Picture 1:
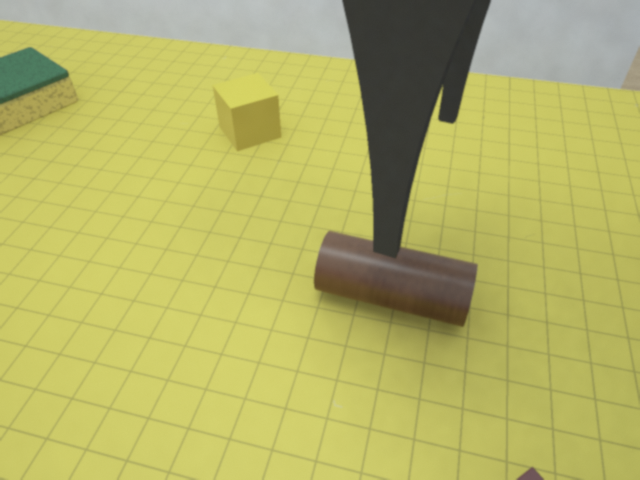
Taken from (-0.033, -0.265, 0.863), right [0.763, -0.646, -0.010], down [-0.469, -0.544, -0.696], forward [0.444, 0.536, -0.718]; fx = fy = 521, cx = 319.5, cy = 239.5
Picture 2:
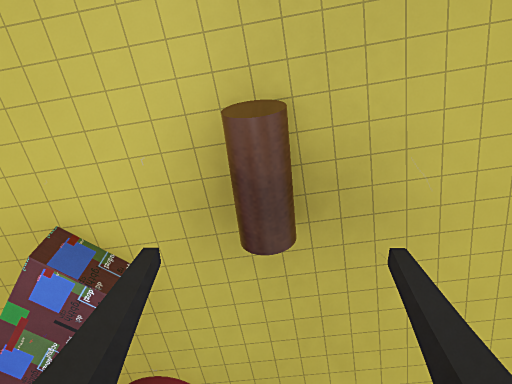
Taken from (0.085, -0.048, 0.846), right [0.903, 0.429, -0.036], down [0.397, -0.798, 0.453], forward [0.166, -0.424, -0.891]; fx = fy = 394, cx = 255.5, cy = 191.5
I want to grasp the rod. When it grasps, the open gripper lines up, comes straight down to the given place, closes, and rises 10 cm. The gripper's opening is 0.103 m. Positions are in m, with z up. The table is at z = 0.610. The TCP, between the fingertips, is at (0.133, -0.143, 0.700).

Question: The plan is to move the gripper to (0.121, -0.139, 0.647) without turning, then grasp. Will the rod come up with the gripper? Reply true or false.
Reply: false
